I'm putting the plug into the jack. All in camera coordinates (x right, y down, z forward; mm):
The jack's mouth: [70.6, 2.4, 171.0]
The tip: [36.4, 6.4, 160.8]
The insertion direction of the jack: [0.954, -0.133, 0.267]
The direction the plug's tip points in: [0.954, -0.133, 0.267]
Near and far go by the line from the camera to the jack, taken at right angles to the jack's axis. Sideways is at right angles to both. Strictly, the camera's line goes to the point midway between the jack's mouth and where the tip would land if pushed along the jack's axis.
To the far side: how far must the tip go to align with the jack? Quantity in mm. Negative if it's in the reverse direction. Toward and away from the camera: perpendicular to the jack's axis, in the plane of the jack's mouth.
0.7

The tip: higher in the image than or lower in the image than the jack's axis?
higher

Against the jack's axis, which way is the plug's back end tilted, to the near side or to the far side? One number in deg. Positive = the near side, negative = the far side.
0
